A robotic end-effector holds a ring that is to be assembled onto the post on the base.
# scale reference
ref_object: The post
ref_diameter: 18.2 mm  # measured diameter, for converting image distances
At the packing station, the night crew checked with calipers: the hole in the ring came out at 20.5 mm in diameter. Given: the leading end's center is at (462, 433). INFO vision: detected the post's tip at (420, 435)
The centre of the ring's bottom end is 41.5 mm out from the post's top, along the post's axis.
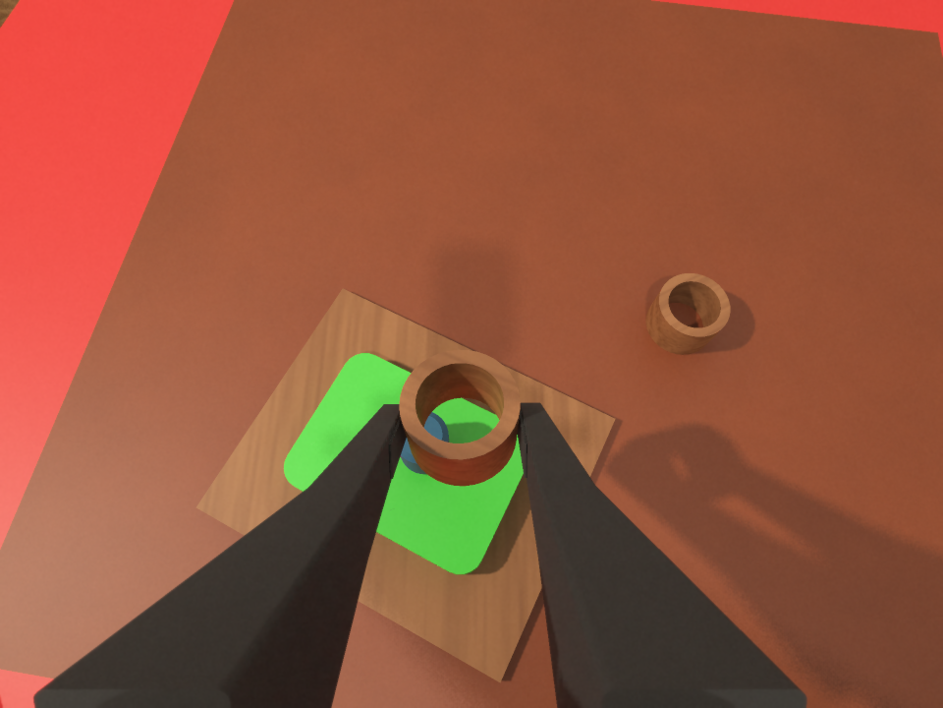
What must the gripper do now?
Tilt the ring's upper end 8 degrees down in the image, pivoting on its leading end. Move the ring 14 mm left and 10 mm up in the image. Then slide it straight on.
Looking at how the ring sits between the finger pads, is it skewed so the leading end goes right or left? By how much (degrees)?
0 degrees
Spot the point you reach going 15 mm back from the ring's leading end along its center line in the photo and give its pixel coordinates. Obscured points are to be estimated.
(460, 408)
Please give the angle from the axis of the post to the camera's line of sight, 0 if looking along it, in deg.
15 degrees
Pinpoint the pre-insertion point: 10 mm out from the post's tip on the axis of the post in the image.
(418, 427)
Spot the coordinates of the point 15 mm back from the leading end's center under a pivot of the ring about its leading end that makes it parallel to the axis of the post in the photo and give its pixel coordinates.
(462, 417)
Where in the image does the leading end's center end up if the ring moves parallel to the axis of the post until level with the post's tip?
(463, 465)
